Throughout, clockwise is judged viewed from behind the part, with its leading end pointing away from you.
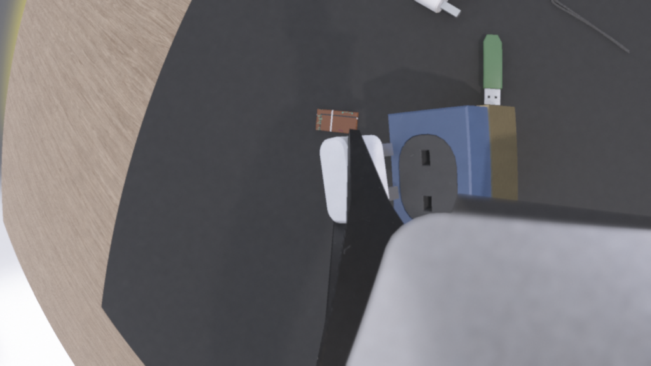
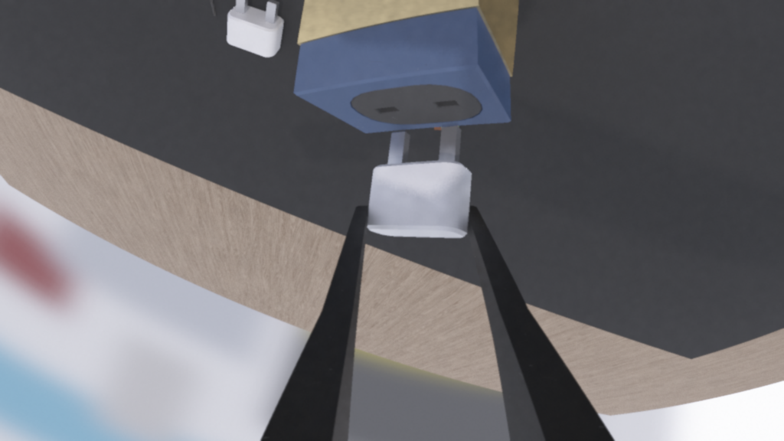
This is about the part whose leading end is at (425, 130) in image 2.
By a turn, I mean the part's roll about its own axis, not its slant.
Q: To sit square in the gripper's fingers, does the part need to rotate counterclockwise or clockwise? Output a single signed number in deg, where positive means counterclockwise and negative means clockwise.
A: -30.8
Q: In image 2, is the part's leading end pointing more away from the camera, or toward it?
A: Away
